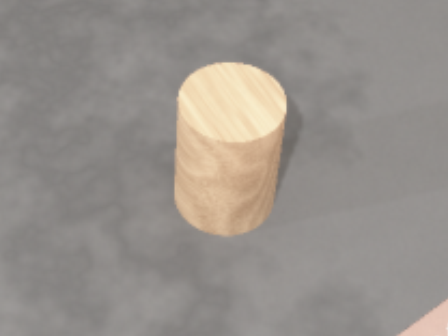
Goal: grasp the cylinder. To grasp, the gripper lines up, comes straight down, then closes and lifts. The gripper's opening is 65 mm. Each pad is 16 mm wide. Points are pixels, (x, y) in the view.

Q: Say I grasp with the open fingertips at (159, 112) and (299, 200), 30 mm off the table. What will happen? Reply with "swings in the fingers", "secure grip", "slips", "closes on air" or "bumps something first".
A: secure grip
